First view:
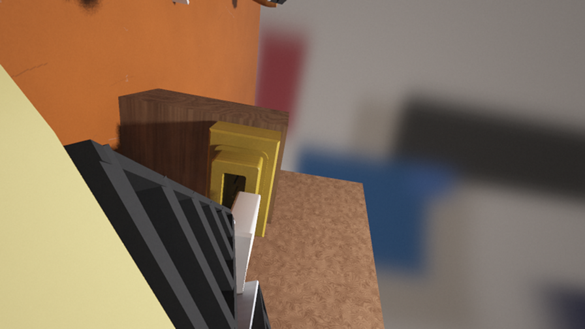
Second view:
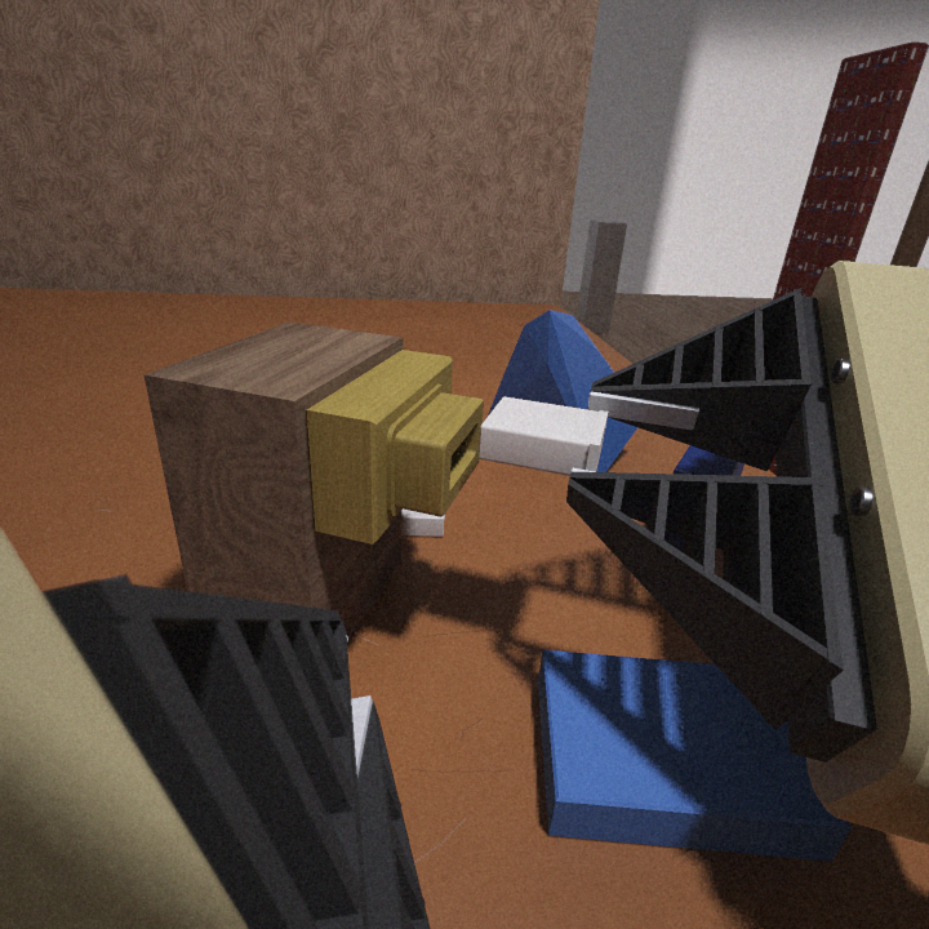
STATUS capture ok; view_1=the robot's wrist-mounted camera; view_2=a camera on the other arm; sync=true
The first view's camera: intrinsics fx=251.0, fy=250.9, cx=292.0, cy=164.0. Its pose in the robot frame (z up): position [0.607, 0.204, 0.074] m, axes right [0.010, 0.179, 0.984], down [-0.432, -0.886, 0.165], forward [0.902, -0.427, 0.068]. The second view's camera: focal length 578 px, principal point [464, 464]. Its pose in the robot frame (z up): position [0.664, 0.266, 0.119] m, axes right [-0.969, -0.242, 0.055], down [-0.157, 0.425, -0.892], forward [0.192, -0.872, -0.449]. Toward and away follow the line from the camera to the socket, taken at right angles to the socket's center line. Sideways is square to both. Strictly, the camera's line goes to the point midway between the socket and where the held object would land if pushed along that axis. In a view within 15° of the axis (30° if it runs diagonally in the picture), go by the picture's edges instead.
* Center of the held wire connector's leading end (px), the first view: [246, 216]
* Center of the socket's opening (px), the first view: [232, 198]
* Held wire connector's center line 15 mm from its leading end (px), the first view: [238, 242]
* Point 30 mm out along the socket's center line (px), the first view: [208, 252]
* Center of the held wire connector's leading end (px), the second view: [491, 426]
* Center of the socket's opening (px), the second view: [464, 454]
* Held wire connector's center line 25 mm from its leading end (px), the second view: [598, 444]
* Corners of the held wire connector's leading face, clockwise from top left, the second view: [503, 395], [500, 427], [477, 460], [480, 424]
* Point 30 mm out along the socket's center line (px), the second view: [592, 478]
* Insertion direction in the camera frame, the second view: [-0.95, -0.18, 0.24]
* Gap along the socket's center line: 5.0 mm
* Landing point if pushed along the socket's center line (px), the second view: [470, 422]
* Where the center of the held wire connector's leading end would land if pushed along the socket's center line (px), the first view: [248, 209]
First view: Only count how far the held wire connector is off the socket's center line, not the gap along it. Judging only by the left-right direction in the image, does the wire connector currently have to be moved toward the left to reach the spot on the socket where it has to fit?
Yes
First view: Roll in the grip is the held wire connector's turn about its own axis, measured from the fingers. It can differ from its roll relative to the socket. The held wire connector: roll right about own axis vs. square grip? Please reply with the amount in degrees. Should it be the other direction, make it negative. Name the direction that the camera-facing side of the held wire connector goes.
+24
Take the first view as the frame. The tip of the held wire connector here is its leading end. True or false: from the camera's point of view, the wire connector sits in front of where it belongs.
False
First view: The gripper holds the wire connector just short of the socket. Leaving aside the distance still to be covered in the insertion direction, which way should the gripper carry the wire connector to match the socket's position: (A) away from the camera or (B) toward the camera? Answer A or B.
B
